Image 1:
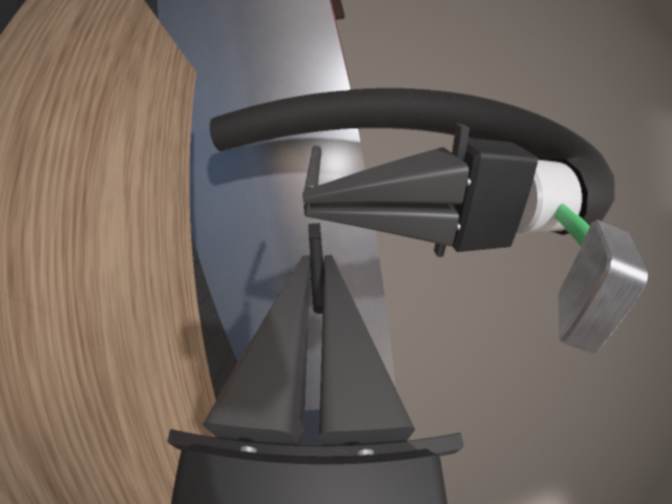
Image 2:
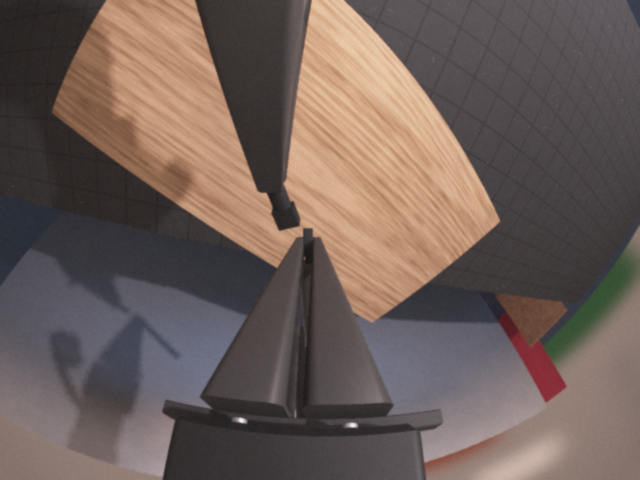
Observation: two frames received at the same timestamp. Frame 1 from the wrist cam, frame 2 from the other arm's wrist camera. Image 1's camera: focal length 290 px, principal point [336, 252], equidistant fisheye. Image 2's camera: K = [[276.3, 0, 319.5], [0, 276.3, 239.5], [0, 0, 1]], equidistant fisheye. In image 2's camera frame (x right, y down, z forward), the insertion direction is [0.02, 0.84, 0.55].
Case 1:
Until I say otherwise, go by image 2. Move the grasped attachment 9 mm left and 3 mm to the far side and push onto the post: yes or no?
No. That move goes the wrong way. Swing the grasped attachment's back end 15° right and 3° to the far side, pivoting on its leading end. Shift the grasped attachment 9 mm right and 3 mm to the far side. Then push it straight on.

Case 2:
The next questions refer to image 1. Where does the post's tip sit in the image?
[308, 213]

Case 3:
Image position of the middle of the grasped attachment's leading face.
[314, 229]

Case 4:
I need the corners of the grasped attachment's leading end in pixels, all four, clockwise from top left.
[307, 223], [320, 222], [321, 235], [309, 236]

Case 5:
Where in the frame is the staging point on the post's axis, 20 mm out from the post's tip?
[305, 231]

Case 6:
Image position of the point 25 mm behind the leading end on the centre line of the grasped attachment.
[316, 263]

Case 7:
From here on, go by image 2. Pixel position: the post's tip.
[307, 228]

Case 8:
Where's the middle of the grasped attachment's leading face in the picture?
[289, 225]

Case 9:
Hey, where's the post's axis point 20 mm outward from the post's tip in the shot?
[306, 194]

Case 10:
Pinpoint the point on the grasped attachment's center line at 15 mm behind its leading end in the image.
[280, 201]

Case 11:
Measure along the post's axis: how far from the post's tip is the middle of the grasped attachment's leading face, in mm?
4 mm

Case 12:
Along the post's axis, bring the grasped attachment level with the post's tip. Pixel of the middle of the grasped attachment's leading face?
[290, 232]

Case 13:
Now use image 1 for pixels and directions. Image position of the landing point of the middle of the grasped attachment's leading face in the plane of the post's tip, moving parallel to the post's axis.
[314, 225]

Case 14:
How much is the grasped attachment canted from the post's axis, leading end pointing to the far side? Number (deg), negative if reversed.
-14

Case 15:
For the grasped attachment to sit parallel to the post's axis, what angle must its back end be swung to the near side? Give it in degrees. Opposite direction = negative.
14
